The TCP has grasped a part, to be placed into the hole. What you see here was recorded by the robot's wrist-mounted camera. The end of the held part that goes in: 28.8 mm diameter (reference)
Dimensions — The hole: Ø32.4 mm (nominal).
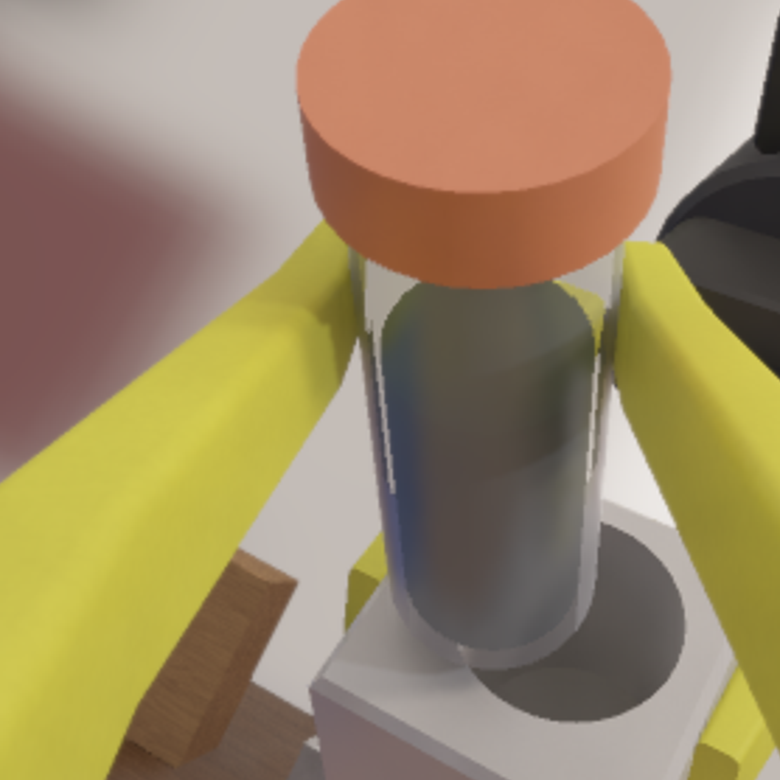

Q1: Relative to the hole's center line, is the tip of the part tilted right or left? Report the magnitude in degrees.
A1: 0.7° left
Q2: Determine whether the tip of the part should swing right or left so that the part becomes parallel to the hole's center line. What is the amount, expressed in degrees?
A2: 0.7° right
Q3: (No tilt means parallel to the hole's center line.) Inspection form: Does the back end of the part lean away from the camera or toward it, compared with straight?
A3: The back end leans 5.6° toward the camera.
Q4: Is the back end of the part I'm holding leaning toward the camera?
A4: Yes.
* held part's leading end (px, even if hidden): [491, 572]
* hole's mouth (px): [567, 611]
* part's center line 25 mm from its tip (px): [489, 470]
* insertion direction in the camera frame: [0.06, 0.81, 0.59]
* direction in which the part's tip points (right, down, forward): [0.05, 0.74, 0.67]
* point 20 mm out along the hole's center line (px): [570, 522]
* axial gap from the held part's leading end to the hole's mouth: 5.4 mm
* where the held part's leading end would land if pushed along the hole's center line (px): [492, 595]
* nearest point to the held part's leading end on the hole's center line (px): [568, 588]
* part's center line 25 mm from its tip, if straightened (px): [487, 454]
